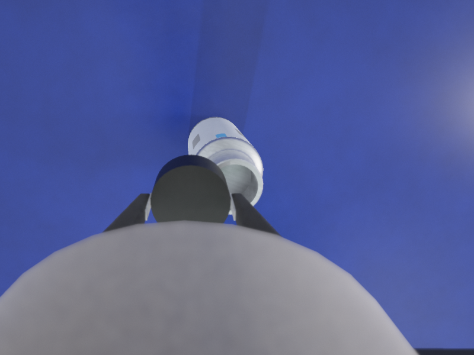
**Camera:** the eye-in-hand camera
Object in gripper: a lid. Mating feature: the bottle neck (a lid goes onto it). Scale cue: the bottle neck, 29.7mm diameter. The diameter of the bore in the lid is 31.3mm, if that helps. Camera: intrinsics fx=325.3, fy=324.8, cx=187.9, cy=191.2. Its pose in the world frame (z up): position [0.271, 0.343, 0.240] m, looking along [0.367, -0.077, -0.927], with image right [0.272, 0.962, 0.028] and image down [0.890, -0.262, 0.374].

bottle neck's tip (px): (233, 188)
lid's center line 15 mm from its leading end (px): (190, 201)
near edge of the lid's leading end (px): (181, 155)
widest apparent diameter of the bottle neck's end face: 58 px
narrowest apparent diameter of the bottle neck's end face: 53 px
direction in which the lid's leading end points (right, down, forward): [0.01, -0.37, 0.93]
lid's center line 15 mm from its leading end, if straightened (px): (191, 201)
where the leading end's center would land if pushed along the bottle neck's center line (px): (190, 187)
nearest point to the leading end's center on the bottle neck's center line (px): (234, 189)

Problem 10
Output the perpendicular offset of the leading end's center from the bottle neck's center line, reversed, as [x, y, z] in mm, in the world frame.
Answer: [6.0, 20.2, 0.0]

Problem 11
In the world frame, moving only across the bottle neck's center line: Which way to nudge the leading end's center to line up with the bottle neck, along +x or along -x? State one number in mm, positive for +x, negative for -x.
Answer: 6

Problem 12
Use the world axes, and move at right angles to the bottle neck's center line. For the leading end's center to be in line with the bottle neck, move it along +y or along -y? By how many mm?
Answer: +y, 20 mm

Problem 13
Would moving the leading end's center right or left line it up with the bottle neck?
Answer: right

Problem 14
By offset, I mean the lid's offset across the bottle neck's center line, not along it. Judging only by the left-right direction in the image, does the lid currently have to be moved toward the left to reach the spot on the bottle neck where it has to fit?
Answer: No

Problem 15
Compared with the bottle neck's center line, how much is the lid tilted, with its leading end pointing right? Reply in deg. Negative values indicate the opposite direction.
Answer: 2

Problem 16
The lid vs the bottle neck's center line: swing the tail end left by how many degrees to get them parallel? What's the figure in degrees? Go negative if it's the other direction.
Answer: -2

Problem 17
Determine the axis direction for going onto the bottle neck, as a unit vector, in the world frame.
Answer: [0.00, 0.00, -1.00]

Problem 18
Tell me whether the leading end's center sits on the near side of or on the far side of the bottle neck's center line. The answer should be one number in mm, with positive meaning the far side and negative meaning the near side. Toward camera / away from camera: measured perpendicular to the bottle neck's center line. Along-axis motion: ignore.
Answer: -6

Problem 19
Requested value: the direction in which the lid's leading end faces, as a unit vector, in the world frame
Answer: [0.01, 0.04, -1.00]
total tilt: 2 degrees
